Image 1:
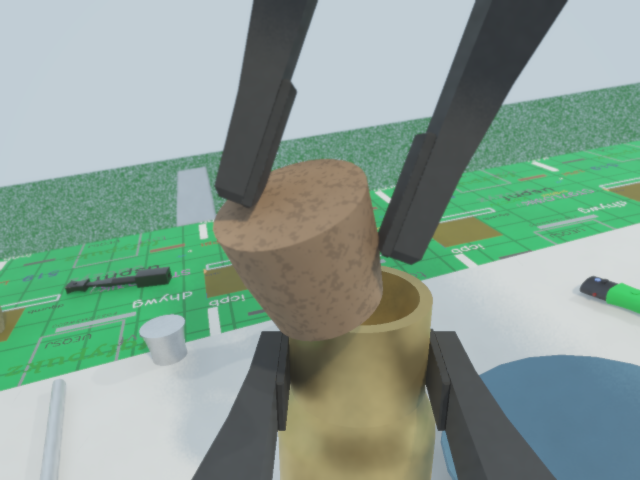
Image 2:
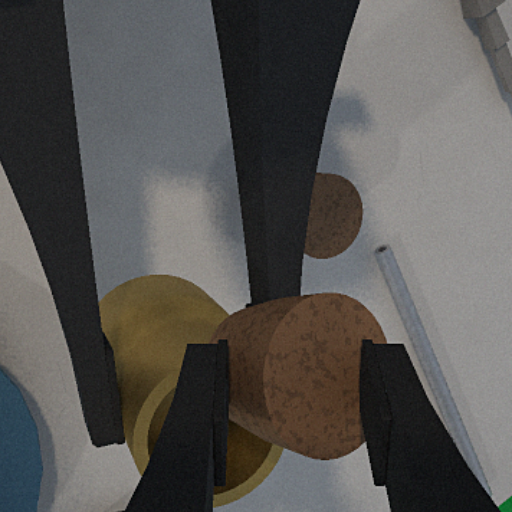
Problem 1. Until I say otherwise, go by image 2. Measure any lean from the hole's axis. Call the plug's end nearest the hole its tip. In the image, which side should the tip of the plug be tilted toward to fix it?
Right
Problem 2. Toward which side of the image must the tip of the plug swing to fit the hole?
Right
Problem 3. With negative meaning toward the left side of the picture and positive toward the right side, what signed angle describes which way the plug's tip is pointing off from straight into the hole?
-15.5°
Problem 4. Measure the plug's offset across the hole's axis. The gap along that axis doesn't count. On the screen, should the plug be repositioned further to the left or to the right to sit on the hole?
It should be repositioned further to the left.
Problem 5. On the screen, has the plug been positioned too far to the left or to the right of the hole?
It has been positioned too far to the right.
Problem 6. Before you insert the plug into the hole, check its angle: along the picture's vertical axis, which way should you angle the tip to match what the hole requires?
Up
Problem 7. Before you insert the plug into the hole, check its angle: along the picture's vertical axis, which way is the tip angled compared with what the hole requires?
Down
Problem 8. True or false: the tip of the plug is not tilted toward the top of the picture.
True
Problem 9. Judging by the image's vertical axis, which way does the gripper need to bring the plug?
Down
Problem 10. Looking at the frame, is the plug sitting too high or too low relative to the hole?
Too high
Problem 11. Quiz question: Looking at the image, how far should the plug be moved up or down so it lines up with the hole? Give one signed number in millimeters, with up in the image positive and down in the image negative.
-16.7 mm
